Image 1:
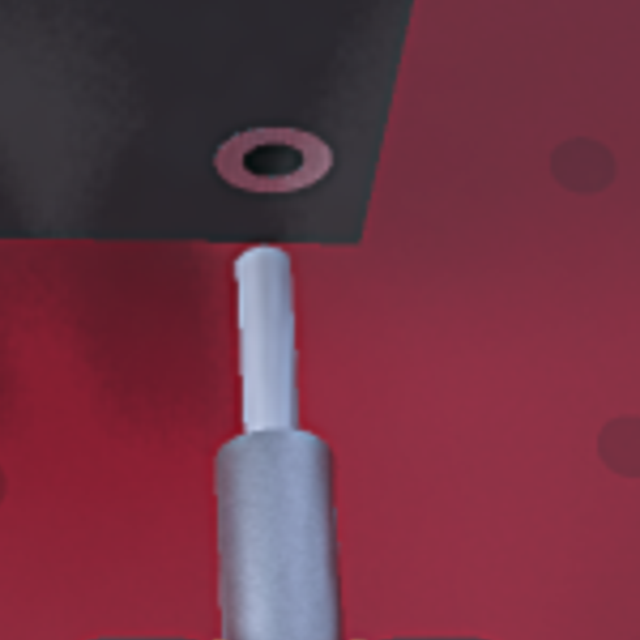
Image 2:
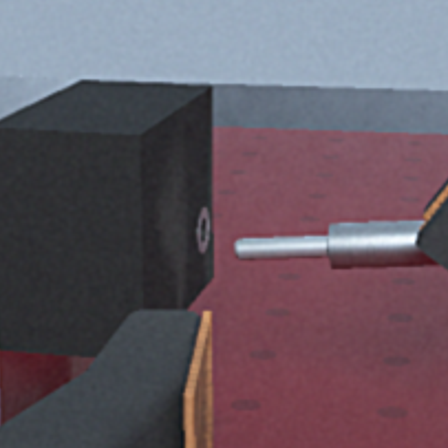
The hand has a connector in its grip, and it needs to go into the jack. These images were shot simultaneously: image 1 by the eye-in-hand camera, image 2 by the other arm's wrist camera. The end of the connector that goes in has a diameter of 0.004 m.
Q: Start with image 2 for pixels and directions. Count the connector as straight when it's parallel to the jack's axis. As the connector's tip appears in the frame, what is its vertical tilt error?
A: Tip tilted down
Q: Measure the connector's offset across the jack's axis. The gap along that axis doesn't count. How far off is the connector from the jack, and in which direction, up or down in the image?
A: 3.2 mm down
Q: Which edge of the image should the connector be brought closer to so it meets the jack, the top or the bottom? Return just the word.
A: top
